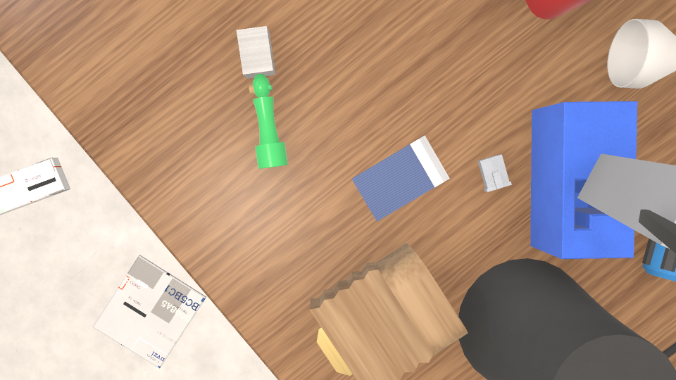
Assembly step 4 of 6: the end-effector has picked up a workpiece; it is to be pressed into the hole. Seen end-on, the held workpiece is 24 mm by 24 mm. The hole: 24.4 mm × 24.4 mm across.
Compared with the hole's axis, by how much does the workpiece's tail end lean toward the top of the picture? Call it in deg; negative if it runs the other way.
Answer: -5

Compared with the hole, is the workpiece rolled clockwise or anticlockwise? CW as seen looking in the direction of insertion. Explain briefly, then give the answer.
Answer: Across its tip, its midline runs from [600, 208] to [625, 163]
Matched to the hole, that would run from [611, 210] to [614, 161]
So it's rolled about 24° clockwise
Final answer: Clockwise

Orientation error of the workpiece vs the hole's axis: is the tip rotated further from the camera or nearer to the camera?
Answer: Further
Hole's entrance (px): [599, 204]
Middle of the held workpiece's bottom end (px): [613, 186]
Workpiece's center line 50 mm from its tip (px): [652, 200]
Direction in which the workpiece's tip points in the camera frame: [0.24, -0.12, 0.96]
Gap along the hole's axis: 7.7 mm
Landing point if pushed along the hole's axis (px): [604, 185]
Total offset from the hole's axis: 9.8 mm
